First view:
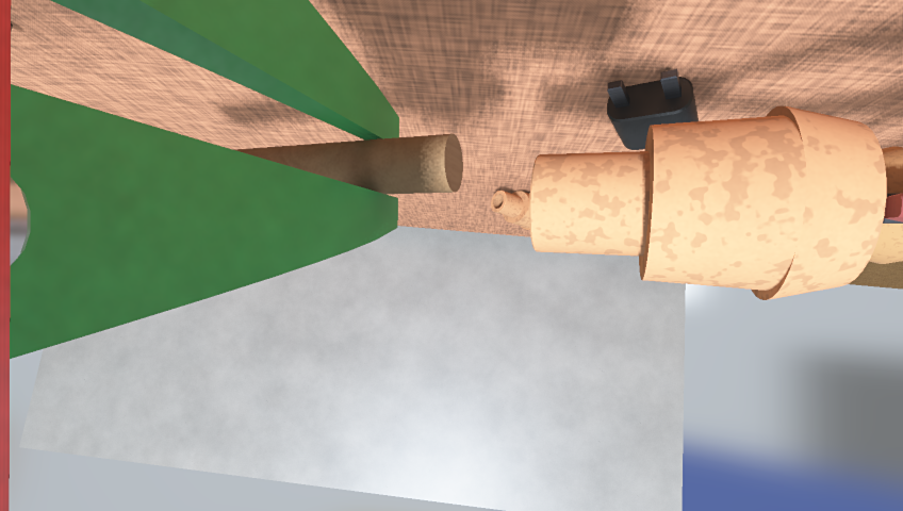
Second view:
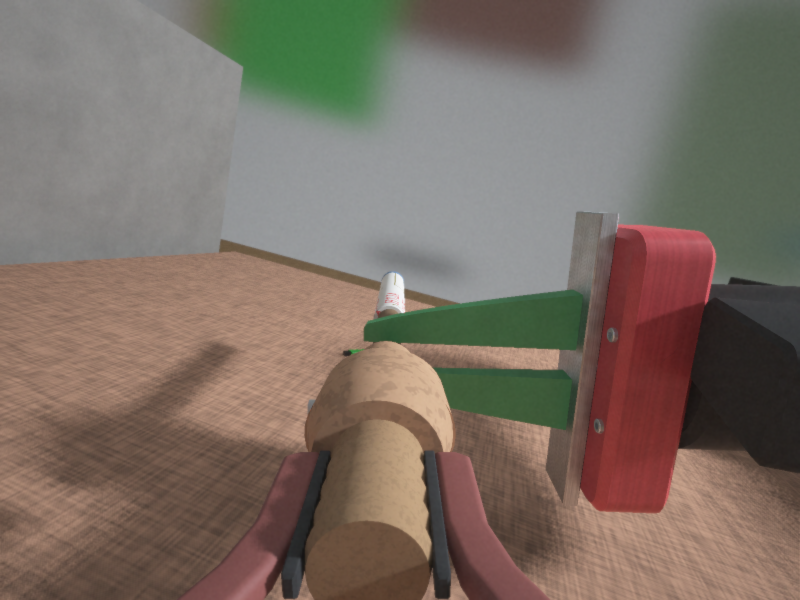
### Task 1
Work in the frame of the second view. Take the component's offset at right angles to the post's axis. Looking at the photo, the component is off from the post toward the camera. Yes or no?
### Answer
Yes
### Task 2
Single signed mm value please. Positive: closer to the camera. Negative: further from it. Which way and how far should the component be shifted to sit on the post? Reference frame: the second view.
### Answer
-8.9
